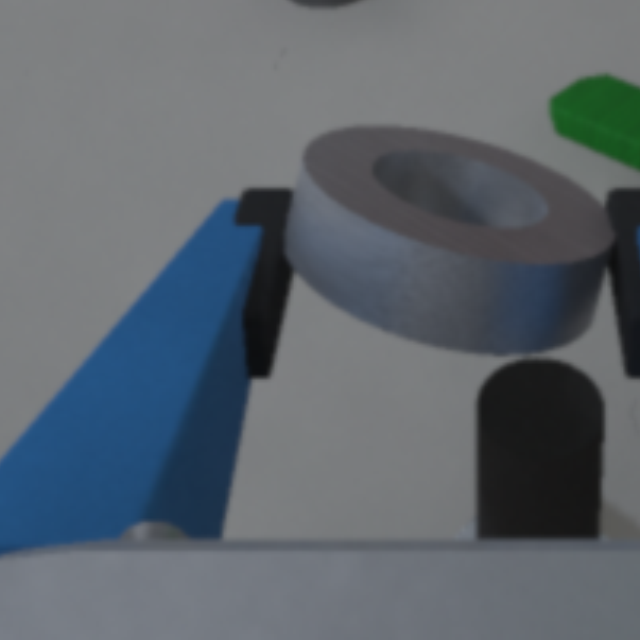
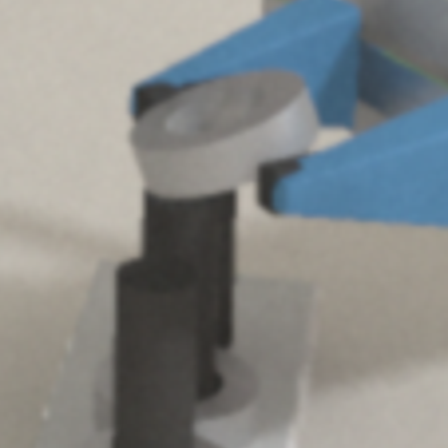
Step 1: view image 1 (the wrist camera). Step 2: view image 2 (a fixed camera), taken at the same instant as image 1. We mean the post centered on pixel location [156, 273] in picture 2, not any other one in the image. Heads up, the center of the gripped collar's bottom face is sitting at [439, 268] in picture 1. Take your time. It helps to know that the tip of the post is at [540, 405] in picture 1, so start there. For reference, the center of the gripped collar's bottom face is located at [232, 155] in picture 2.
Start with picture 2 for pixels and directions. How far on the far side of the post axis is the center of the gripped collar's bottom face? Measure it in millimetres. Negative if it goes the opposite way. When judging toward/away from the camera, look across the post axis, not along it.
-5.3
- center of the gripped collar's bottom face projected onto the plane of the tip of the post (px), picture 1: [441, 461]
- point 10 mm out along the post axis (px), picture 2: [158, 225]
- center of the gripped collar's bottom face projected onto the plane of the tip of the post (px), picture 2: [228, 290]
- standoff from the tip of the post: 27.4 mm
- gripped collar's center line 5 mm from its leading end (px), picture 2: [223, 131]
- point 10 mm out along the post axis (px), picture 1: [542, 340]
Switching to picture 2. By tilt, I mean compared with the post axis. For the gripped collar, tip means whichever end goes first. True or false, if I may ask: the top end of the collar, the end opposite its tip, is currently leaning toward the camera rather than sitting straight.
False
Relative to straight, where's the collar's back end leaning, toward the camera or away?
It's leaning away from the camera.
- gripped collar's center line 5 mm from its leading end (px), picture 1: [450, 225]
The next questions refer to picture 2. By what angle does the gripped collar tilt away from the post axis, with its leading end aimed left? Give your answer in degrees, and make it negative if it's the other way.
-20
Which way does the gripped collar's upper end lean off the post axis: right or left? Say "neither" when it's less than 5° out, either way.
left
